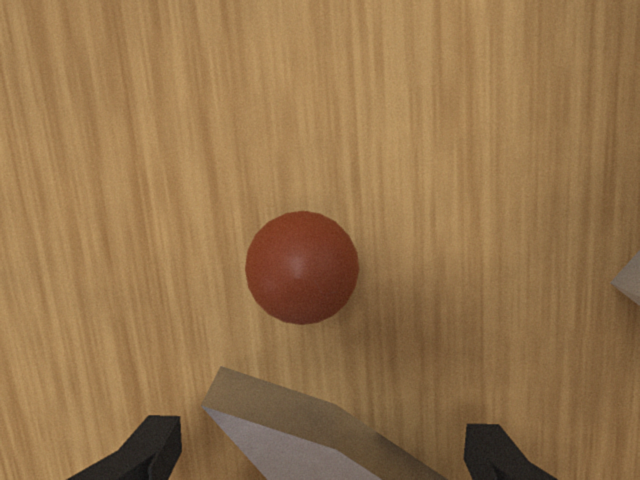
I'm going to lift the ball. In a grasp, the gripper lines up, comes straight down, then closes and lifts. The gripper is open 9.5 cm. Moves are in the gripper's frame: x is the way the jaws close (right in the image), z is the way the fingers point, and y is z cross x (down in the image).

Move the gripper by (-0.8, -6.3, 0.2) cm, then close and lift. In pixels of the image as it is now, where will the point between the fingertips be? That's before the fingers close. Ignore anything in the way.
(301, 252)

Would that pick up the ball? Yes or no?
No

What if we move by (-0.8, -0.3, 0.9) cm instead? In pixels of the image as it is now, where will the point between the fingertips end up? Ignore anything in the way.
(299, 413)

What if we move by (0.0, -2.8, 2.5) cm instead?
(324, 328)
